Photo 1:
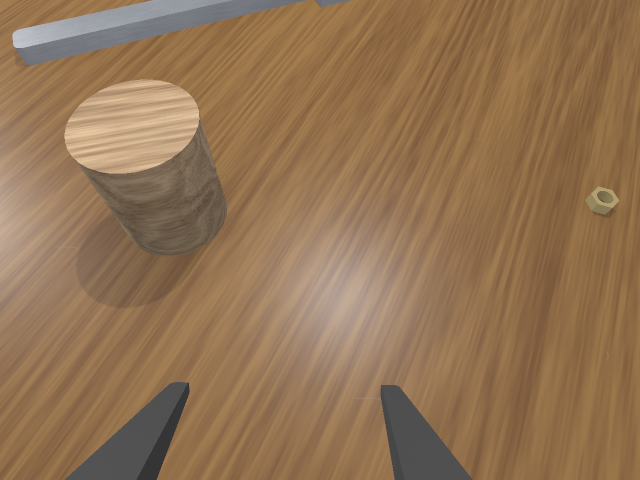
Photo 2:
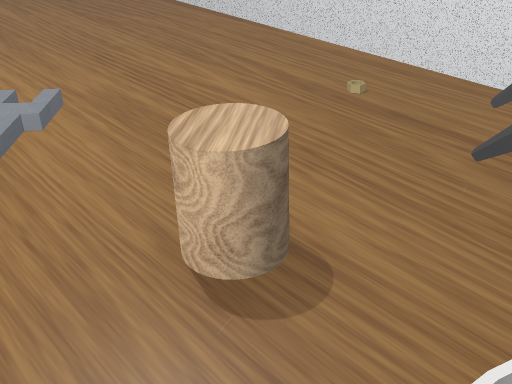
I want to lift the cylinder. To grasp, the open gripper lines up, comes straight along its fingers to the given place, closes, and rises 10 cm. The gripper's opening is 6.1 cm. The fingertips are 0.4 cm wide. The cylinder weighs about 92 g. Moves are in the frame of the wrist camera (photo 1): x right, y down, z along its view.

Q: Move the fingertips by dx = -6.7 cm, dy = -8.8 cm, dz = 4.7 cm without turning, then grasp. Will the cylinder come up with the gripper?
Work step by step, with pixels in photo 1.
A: Open fingertips: [65, 144] and [208, 146]
Their height above the table: 5.8 cm
Way in: clear.
The fingers overlap it by 1.6 cm from their tips.
Width at the pads: 5.3 cm
Once gripped, the pads press on it about 10° from head-on.
Weight: about 92 g
Center of mass: [158, 174]
The pads can hold that.
Answer: Yes

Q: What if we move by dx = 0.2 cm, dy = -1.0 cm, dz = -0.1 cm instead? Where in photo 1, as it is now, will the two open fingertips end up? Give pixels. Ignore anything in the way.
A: [193, 354] and [386, 357]

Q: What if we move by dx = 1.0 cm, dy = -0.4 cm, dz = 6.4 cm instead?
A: [253, 331] and [382, 333]
